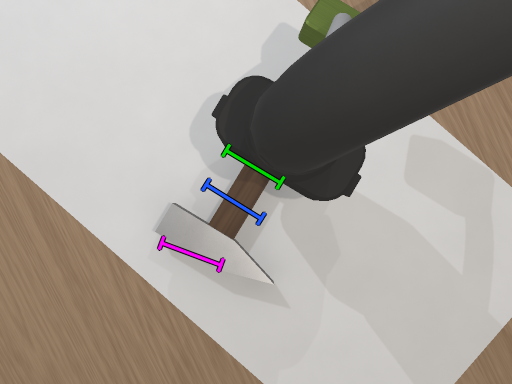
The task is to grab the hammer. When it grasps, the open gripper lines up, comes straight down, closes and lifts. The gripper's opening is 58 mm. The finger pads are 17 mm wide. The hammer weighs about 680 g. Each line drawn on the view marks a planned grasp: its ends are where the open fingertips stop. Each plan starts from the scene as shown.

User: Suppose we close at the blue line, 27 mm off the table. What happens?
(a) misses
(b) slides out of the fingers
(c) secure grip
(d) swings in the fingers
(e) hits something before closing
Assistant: a

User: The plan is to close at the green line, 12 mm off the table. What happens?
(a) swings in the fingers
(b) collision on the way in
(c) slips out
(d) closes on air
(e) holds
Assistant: a
